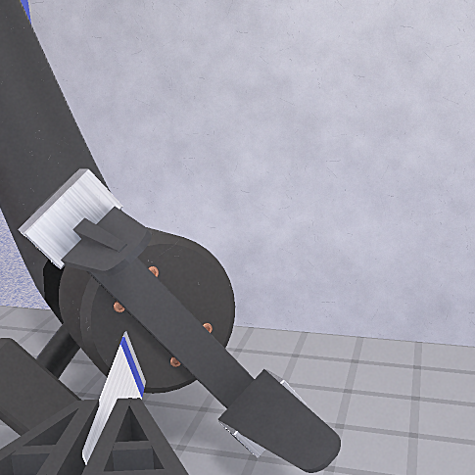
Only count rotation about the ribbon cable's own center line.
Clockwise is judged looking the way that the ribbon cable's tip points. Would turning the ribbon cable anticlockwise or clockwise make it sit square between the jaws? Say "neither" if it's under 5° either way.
Clockwise
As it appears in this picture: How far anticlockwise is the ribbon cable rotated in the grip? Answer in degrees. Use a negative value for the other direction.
16
